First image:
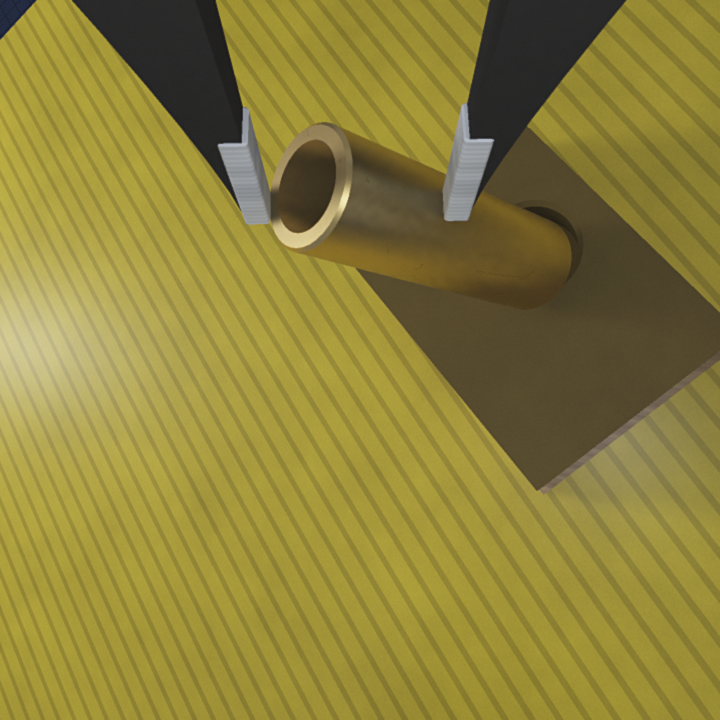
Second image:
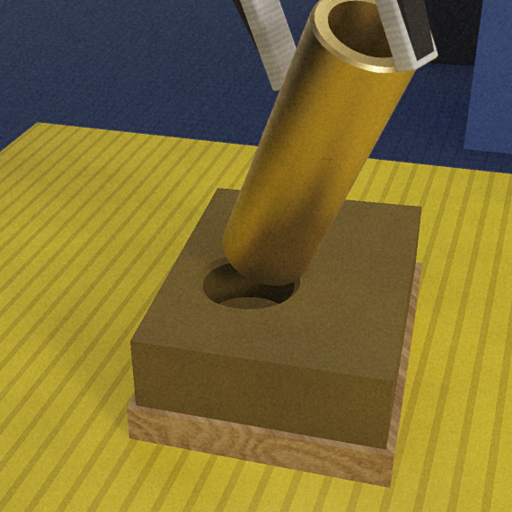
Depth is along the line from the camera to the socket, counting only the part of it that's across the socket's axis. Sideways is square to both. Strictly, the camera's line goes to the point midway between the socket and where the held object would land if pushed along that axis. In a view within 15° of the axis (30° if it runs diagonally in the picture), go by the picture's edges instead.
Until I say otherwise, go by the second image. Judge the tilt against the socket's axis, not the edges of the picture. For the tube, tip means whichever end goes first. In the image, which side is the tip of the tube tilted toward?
Left
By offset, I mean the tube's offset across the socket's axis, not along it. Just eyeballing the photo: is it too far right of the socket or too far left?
It's too far right.
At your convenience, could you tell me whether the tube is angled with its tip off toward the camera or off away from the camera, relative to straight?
Away
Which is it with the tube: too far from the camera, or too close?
Too far from the camera, 6.0 mm.
